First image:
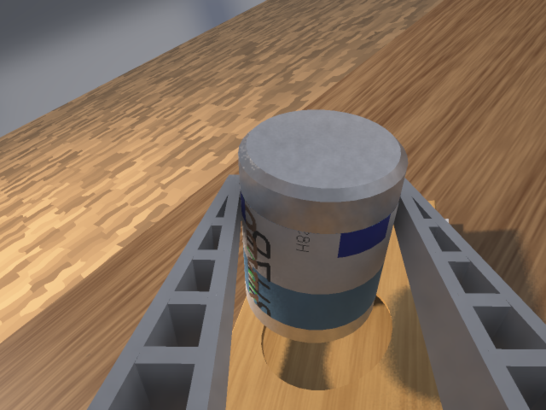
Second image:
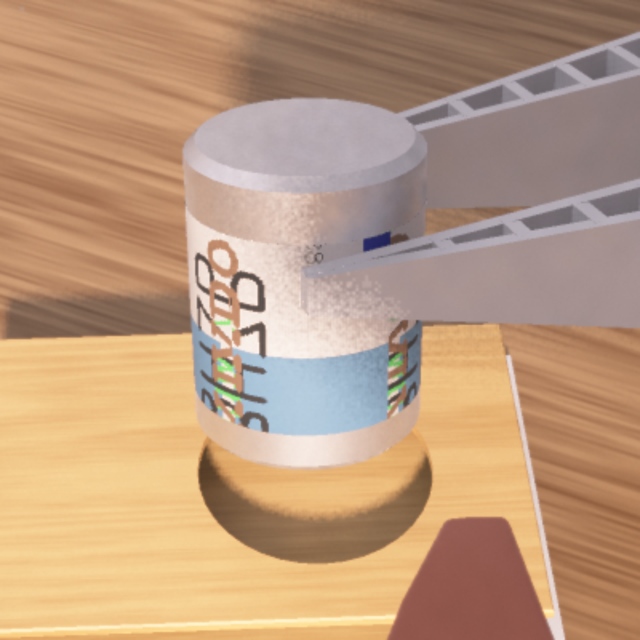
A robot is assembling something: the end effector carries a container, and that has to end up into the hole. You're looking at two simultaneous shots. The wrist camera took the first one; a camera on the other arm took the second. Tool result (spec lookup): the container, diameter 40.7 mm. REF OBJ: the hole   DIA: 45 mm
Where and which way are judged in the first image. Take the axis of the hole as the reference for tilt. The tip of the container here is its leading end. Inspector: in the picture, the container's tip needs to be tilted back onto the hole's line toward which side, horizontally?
Right
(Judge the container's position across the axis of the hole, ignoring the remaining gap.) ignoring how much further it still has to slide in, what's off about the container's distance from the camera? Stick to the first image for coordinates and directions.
it's too far
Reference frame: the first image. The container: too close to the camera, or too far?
Too far
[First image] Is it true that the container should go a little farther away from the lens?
No
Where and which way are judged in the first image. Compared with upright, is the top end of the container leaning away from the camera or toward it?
toward
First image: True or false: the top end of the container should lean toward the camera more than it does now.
False
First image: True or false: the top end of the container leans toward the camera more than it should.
True
